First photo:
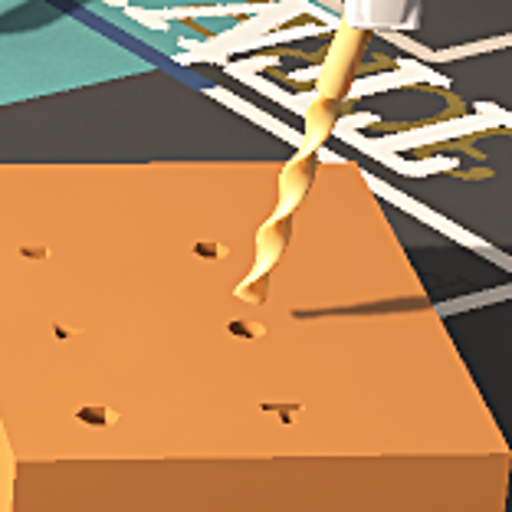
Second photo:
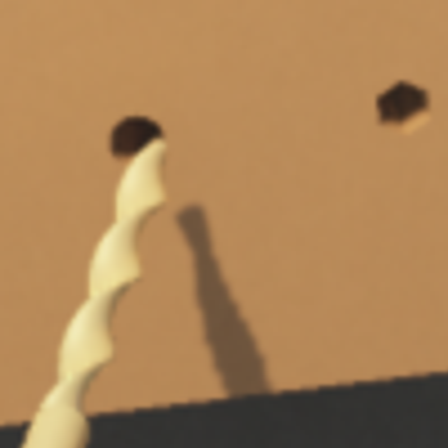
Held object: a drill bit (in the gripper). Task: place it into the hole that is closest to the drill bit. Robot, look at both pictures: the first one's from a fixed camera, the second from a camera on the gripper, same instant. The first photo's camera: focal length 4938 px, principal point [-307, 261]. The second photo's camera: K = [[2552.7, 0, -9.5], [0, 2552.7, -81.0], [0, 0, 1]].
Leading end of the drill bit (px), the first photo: [249, 297]
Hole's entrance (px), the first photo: [247, 328]
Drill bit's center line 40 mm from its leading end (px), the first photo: [347, 51]
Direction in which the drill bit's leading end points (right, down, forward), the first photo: [-0.22, 0.74, 0.64]
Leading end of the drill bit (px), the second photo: [155, 159]
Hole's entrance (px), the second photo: [136, 141]
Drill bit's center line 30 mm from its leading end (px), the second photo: [74, 389]
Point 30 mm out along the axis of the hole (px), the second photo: [159, 304]
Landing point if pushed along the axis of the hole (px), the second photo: [152, 142]
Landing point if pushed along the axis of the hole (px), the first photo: [246, 324]
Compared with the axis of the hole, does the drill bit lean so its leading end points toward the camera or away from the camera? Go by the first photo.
Away
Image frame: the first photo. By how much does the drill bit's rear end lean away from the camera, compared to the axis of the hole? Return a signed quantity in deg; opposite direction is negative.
-13
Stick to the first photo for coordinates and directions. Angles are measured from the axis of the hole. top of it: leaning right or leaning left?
right
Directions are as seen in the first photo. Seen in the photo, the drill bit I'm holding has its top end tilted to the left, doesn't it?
No
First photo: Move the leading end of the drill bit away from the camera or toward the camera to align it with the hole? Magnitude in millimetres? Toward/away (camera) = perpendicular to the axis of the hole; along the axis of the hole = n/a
Toward, 1 mm
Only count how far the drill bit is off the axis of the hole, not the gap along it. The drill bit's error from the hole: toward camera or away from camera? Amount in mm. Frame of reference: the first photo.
Away from camera, 1 mm.
